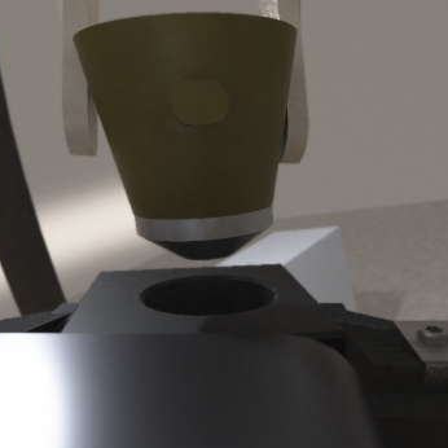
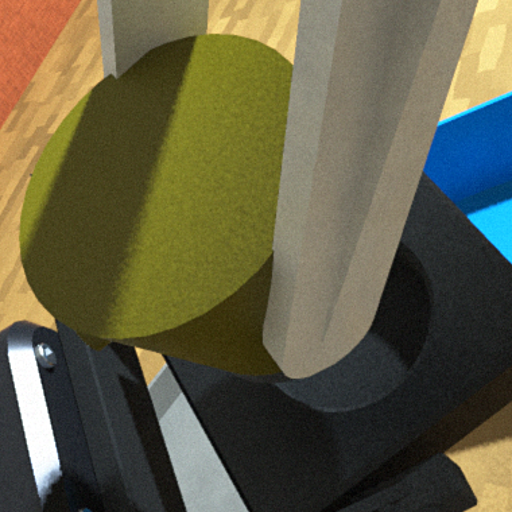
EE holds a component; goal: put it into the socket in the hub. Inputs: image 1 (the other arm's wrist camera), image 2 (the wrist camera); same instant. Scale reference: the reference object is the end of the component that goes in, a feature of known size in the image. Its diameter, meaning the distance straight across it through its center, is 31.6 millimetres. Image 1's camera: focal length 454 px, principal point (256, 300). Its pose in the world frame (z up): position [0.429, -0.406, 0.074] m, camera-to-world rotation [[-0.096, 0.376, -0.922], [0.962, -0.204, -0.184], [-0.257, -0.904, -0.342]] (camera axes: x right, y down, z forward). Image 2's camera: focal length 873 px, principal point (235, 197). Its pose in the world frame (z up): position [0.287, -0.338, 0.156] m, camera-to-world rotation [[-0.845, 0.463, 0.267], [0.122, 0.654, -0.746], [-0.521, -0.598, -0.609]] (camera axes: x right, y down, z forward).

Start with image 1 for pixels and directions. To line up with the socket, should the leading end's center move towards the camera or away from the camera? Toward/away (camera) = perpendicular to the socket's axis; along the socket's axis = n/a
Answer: away
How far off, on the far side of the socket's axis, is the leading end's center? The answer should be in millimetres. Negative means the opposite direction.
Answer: -3.7
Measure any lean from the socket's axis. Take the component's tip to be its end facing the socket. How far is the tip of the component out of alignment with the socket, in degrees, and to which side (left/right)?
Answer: 3 degrees, right
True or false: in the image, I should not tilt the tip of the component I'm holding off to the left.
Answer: False
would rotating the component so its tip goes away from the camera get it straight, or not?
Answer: no
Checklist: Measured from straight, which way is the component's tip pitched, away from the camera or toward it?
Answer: The tip is pitched 2° away from the camera.
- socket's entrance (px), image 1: (210, 292)
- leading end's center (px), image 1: (208, 253)
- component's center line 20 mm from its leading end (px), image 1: (200, 166)
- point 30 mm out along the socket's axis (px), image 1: (205, 169)
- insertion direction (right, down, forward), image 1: [0.01, 0.95, 0.31]
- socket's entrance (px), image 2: (336, 314)
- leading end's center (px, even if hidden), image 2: (298, 304)
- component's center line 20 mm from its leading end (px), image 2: (244, 254)
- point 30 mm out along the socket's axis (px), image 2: (273, 245)
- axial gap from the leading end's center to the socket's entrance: 10.9 mm
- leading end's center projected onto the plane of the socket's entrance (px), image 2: (319, 325)
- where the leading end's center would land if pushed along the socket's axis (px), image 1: (209, 296)
